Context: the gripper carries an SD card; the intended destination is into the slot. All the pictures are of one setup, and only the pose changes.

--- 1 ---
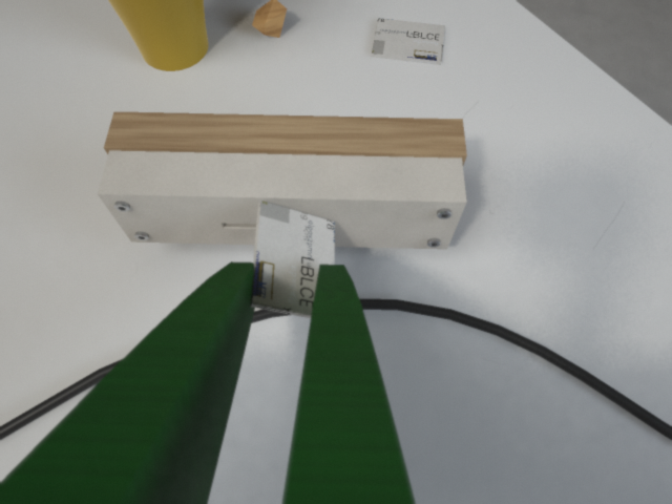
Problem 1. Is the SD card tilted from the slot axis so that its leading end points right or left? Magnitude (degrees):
1° left

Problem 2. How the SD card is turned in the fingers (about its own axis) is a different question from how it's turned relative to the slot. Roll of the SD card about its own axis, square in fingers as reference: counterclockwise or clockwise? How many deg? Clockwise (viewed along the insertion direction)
29° clockwise

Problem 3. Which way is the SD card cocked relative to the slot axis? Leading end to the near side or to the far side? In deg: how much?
1° to the far side

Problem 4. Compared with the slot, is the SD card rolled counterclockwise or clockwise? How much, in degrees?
29° clockwise

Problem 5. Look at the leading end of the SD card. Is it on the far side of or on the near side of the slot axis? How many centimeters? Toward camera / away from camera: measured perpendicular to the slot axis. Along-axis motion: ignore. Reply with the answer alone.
1.28 cm to the near side

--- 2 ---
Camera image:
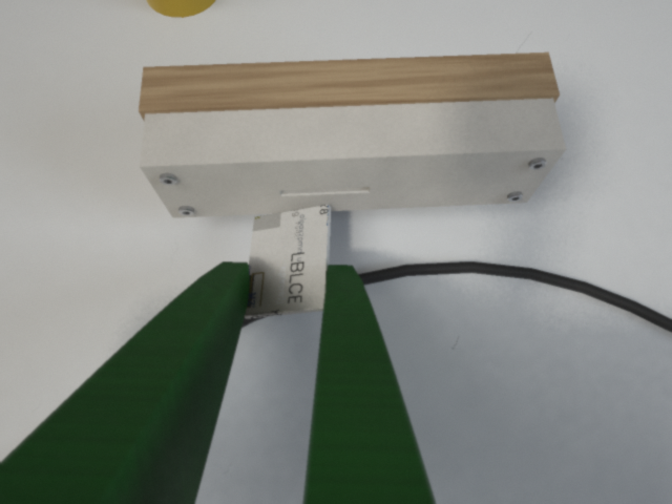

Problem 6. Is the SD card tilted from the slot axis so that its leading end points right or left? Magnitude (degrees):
5° right

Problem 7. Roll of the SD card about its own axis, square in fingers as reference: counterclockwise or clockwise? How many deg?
20° counterclockwise

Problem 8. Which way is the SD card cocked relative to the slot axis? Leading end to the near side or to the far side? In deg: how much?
5° to the far side

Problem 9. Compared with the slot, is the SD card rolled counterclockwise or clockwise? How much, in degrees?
20° counterclockwise

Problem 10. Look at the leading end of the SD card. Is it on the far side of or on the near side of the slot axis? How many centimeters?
1.07 cm to the far side

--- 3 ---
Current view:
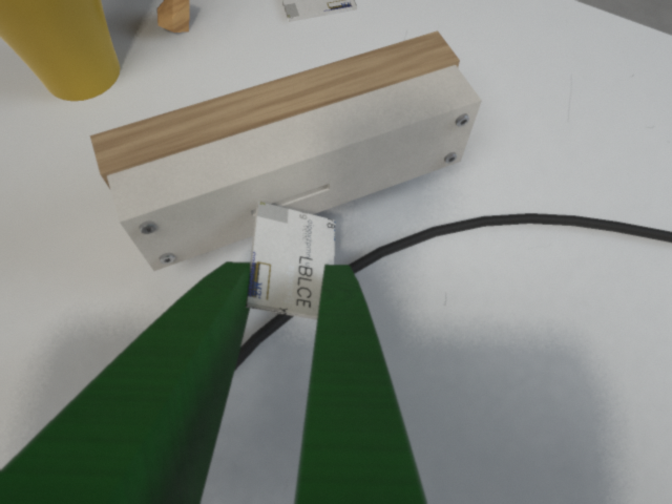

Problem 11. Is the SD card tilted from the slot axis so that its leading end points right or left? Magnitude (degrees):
24° right

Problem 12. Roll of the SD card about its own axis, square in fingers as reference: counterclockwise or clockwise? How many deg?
24° clockwise

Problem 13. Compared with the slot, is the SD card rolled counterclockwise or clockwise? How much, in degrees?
24° clockwise

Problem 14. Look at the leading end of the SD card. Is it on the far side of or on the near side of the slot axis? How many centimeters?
0.00 cm

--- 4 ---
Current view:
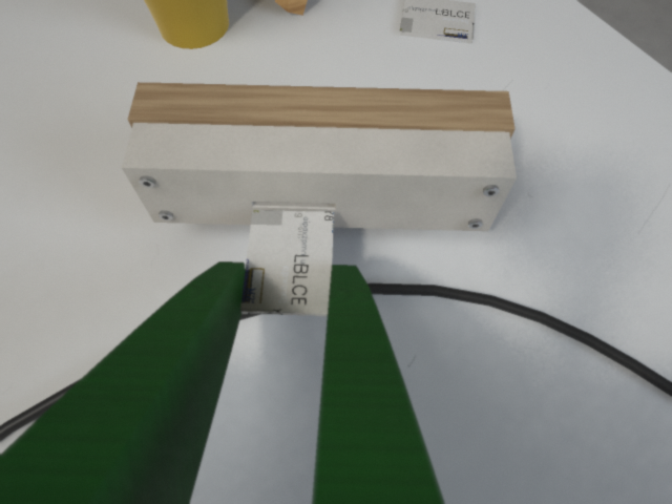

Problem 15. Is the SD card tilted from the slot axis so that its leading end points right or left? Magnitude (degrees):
0°

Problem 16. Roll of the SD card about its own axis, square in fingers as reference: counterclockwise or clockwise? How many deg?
0°

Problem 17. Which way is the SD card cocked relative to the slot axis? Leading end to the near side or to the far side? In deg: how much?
0°

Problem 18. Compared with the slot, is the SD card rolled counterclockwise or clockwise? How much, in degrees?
0°

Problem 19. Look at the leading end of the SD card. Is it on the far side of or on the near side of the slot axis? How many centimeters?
0.00 cm

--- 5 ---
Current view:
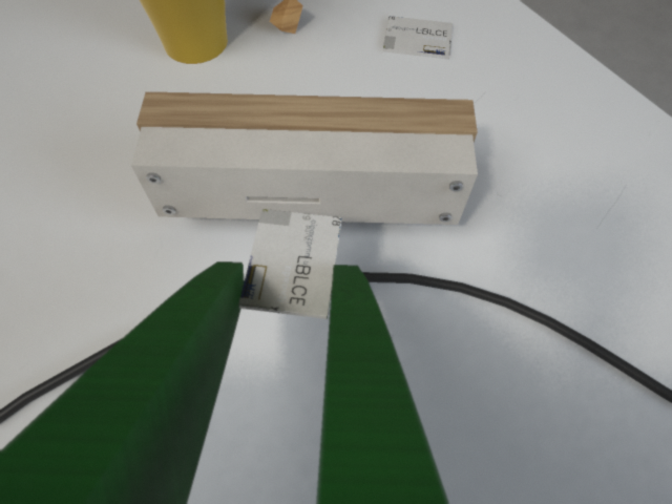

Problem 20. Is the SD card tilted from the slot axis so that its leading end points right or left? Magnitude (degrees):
6° right

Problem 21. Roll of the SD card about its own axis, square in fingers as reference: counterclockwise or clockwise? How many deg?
0°

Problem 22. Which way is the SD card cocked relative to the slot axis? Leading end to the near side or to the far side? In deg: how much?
1° to the far side

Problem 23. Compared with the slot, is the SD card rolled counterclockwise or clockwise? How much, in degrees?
0°

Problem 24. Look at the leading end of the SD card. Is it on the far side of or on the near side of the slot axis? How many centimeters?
1.50 cm to the near side

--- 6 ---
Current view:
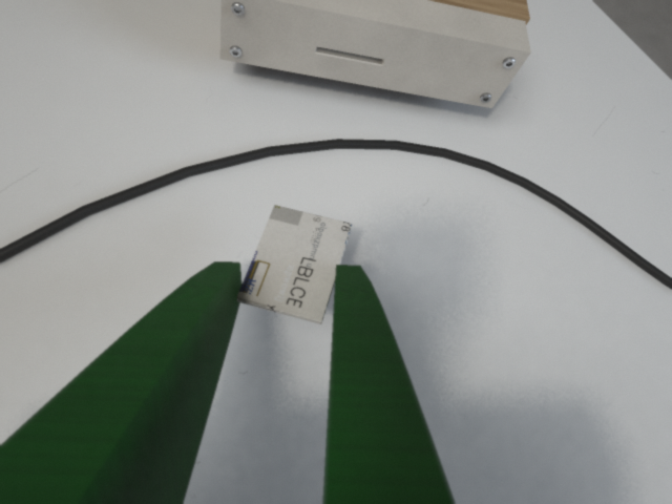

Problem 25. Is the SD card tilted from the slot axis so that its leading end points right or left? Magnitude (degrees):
14° right

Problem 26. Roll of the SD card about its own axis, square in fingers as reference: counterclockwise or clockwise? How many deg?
0°

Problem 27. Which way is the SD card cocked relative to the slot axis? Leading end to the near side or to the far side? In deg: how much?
2° to the far side

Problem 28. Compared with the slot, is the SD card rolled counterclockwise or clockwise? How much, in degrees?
12° counterclockwise

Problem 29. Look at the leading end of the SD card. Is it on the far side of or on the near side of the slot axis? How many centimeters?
0.18 cm to the near side

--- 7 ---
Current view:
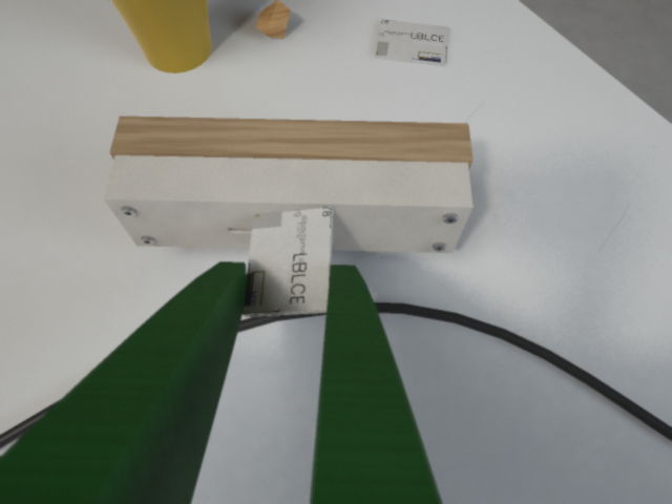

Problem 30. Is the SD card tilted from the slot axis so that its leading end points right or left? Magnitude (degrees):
0°

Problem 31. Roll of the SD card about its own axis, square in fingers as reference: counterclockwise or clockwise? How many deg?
13° counterclockwise

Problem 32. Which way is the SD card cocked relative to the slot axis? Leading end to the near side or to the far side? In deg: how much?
0°

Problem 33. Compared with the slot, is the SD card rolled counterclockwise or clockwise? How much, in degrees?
13° counterclockwise

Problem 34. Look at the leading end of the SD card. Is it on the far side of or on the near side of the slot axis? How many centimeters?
1.32 cm to the near side

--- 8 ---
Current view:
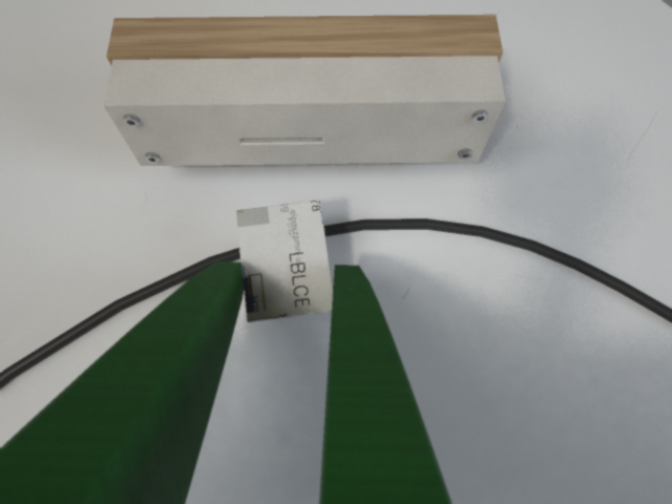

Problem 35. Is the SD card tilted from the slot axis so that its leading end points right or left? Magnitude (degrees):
8° left

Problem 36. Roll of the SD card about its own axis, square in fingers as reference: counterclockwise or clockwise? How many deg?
1° clockwise

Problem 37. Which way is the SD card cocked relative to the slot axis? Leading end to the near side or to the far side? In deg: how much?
10° to the near side

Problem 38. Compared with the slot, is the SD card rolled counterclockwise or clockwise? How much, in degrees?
0°

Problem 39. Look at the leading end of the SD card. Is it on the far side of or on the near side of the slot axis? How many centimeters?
0.39 cm to the far side
